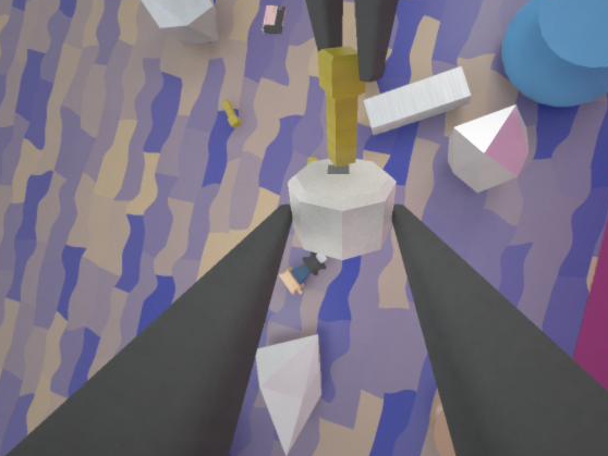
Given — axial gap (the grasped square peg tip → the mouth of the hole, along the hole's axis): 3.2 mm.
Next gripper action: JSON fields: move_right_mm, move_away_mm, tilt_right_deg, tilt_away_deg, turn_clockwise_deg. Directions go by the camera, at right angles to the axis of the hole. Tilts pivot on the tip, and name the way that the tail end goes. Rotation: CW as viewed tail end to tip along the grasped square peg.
{"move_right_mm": -1.0, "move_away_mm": 0.2, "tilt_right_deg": 0, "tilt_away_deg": 8, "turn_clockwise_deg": 24}
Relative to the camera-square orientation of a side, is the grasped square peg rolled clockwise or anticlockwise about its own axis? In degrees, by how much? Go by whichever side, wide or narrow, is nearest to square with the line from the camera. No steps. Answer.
Anticlockwise, 24°
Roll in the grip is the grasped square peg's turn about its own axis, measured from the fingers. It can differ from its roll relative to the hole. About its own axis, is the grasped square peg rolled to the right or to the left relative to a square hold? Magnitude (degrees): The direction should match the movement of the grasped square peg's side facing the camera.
Left, 15°
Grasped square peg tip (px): [341, 160]
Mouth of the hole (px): [338, 169]
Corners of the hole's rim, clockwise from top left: [328, 164], [349, 164], [349, 173], [327, 173]
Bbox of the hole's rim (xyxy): [327, 164, 349, 173]
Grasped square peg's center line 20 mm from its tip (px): [341, 101]
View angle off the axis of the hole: 65°
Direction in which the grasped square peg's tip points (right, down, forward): [0.00, 0.74, 0.67]
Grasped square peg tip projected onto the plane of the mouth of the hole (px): [341, 169]
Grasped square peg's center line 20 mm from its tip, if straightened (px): [341, 98]
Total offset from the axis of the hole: 0.001 m
